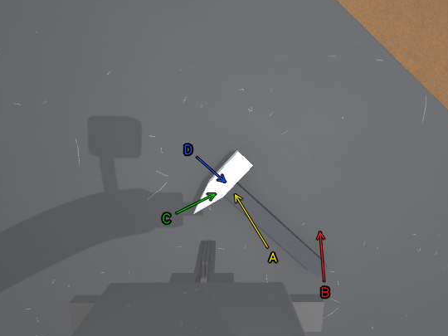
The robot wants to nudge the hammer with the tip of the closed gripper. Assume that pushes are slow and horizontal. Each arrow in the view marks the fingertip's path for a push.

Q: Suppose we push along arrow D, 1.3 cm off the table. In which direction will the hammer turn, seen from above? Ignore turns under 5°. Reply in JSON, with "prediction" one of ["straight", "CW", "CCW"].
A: {"prediction": "straight"}
